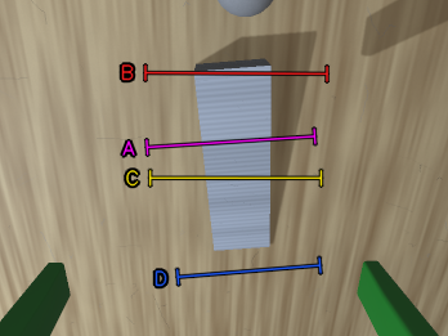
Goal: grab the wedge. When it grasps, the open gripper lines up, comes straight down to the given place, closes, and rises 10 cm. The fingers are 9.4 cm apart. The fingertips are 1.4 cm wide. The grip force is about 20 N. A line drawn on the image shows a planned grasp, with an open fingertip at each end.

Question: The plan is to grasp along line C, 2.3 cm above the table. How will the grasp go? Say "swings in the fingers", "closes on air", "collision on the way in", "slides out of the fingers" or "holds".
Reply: closes on air
